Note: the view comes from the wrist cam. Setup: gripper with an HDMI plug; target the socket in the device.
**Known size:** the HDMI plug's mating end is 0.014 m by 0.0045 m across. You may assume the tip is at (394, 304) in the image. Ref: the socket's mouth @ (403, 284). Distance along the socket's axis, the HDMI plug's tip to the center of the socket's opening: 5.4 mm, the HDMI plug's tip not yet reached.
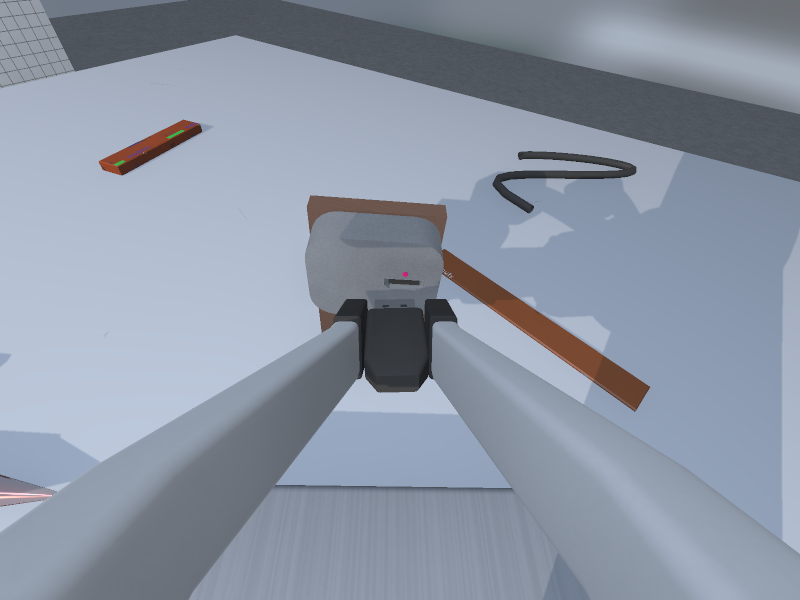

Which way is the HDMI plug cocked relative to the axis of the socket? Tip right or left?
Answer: left
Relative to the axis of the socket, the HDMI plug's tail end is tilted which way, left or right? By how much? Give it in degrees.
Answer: right, 1.8°
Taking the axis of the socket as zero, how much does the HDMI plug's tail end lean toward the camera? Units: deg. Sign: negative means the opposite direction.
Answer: 12.4
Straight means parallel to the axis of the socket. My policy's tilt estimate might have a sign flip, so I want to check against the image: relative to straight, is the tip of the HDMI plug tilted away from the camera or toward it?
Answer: The tip is tilted away from the camera.
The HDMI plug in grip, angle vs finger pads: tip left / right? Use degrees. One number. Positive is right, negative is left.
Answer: -1.8
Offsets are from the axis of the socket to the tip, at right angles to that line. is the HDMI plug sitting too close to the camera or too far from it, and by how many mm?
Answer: too far from the camera, 4.4 mm
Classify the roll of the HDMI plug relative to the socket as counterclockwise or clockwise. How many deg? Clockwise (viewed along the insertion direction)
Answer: counterclockwise, 4.8°
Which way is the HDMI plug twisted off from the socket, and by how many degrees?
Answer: Counterclockwise, 4.8°
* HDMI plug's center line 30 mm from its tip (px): (396, 363)
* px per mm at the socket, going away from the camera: 2.0
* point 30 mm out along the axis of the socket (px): (404, 354)
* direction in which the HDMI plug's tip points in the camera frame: [-0.03, -0.57, 0.82]
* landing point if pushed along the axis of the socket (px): (394, 293)
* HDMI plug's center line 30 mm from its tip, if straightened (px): (393, 377)
